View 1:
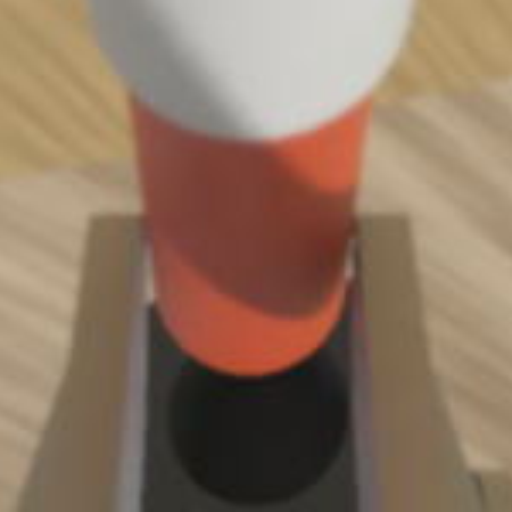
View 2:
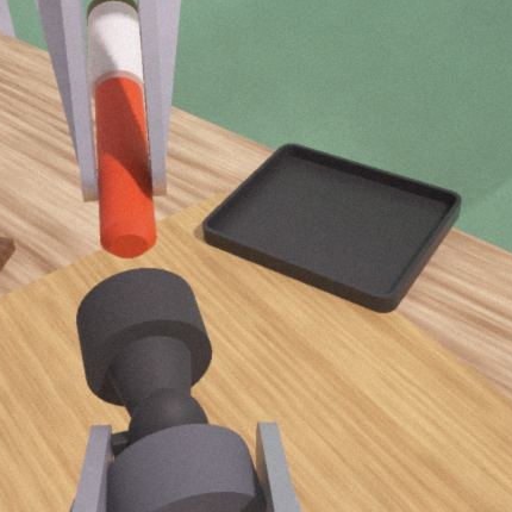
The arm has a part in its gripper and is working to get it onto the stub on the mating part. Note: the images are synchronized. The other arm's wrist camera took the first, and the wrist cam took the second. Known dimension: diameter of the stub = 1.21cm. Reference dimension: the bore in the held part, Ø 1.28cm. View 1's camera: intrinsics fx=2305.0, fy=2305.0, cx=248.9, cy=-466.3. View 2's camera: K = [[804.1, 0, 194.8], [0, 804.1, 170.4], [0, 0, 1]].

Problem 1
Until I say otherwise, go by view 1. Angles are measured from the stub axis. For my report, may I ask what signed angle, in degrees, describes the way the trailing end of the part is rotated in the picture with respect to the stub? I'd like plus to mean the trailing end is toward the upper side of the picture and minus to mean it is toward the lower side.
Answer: -9°
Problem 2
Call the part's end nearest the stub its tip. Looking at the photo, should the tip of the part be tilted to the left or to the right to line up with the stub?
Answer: To the right.
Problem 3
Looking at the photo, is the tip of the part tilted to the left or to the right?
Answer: To the left.
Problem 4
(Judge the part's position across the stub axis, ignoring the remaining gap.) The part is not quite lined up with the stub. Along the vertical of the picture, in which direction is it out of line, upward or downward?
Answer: Downward
